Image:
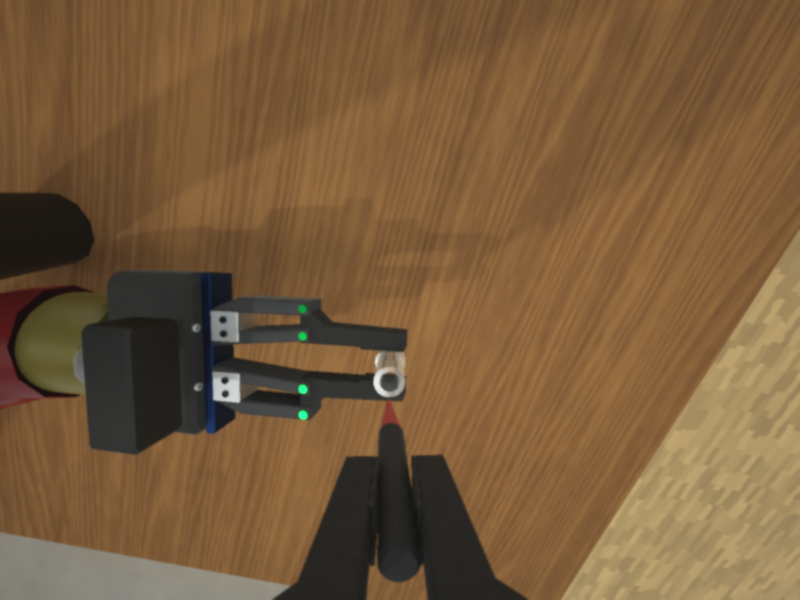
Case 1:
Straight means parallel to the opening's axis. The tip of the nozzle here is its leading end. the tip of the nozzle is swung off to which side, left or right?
left

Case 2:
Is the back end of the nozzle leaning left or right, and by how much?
Right, 2°

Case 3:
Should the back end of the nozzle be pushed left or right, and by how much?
Left, 2°

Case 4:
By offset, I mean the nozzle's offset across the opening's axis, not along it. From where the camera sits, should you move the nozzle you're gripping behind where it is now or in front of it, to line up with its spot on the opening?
In front

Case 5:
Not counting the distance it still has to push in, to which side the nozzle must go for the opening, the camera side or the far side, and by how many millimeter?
To the camera side, 8.3 mm.

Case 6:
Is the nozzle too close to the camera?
No.
